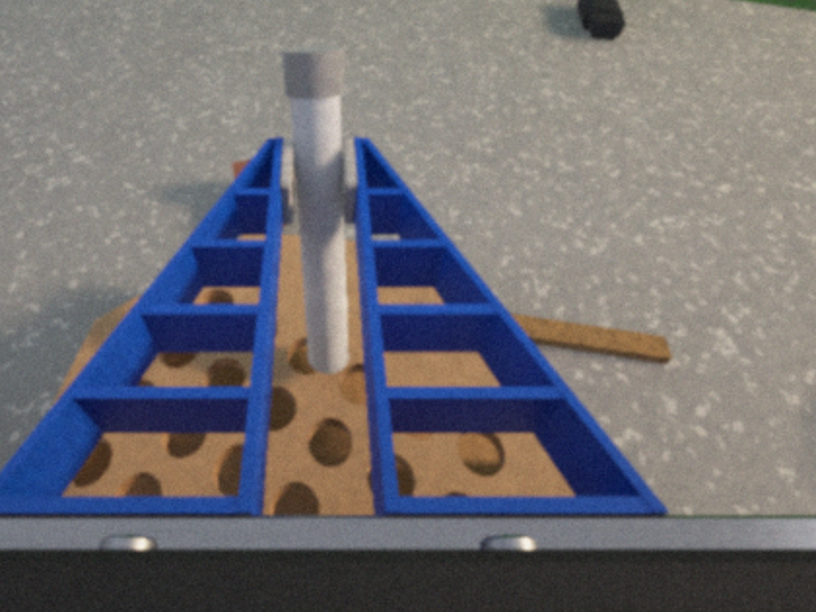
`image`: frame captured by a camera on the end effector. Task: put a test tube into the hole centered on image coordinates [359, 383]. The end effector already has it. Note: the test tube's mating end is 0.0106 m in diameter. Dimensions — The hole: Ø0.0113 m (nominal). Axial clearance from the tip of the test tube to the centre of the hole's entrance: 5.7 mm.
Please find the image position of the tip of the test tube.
(328, 360)
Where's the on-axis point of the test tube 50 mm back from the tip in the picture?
(319, 186)
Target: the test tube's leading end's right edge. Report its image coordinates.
(346, 360)
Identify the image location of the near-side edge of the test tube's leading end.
(327, 373)
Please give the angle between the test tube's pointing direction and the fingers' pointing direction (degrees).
113.7°
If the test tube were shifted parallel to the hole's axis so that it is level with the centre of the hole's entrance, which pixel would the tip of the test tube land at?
(328, 370)
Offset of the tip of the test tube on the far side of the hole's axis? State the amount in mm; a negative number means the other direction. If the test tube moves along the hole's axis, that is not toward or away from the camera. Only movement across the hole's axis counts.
3.3
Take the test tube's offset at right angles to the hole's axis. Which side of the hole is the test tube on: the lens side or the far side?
the far side
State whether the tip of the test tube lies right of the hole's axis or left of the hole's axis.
Left
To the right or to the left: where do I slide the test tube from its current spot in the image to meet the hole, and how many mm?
To the right, 8.6 mm
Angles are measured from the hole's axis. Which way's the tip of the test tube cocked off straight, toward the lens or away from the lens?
Toward
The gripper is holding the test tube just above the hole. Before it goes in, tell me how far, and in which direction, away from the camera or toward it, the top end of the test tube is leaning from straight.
23.6 degrees, away from the camera
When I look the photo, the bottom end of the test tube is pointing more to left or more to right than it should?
right
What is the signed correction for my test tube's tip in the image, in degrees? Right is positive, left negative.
-3.0°
